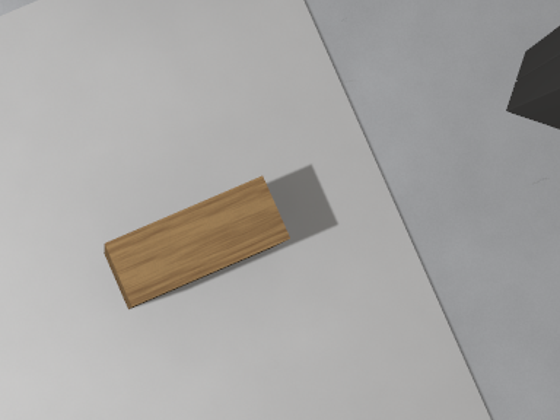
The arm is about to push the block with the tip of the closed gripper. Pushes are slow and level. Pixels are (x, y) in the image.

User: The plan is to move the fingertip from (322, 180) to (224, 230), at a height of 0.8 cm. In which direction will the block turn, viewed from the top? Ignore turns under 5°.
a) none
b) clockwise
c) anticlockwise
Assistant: a
